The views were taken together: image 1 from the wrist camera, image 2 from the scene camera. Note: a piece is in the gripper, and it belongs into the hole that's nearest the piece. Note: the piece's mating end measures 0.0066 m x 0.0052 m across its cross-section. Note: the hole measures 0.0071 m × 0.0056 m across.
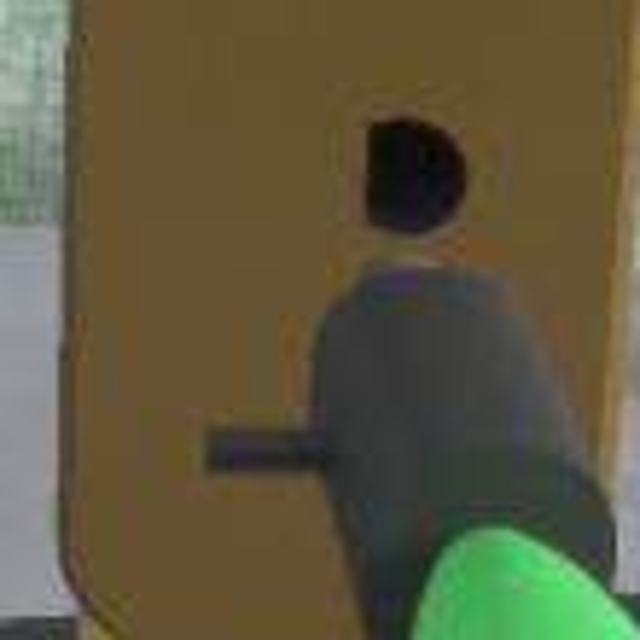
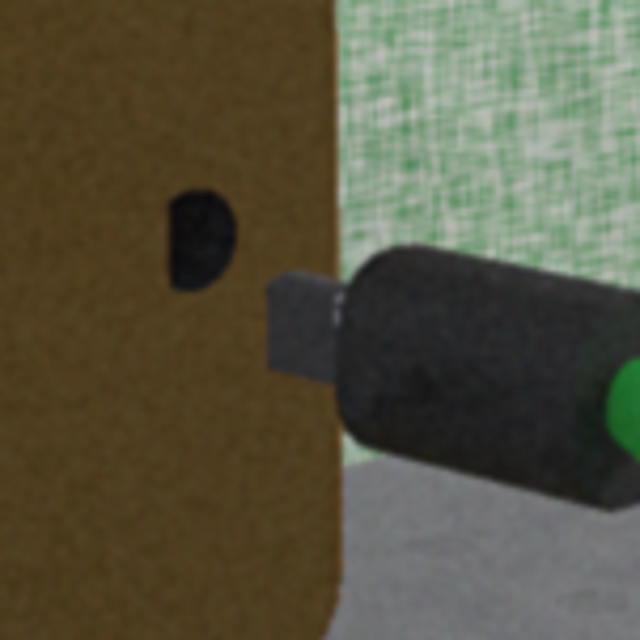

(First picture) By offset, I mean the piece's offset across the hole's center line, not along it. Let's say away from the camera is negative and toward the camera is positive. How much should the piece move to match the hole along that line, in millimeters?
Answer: +3.4 mm
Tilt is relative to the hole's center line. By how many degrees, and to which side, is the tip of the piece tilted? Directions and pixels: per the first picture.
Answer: 12° to the left
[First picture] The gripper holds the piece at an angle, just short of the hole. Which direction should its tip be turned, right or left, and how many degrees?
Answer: Right, 12 degrees
